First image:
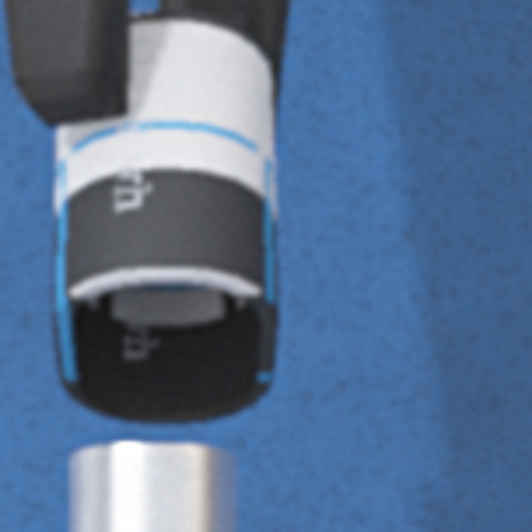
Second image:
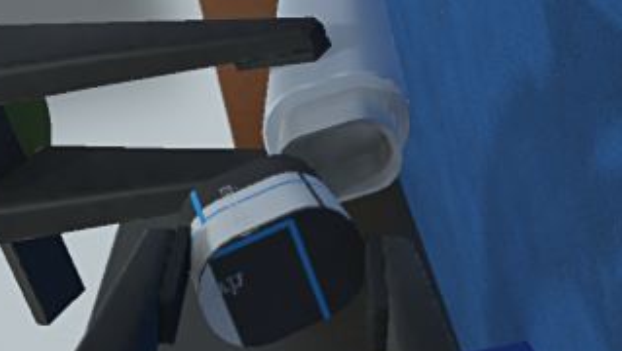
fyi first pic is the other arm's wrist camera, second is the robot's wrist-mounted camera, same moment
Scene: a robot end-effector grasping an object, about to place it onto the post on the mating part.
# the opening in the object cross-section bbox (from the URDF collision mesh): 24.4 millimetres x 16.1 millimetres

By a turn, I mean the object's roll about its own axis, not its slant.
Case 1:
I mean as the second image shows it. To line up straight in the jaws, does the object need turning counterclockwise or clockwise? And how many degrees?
22 degrees clockwise

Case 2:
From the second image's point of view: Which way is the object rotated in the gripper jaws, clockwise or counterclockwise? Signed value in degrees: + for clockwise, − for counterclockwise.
-22

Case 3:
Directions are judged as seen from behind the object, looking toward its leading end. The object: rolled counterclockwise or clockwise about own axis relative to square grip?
Counterclockwise

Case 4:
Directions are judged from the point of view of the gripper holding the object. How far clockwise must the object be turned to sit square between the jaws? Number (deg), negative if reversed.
+22
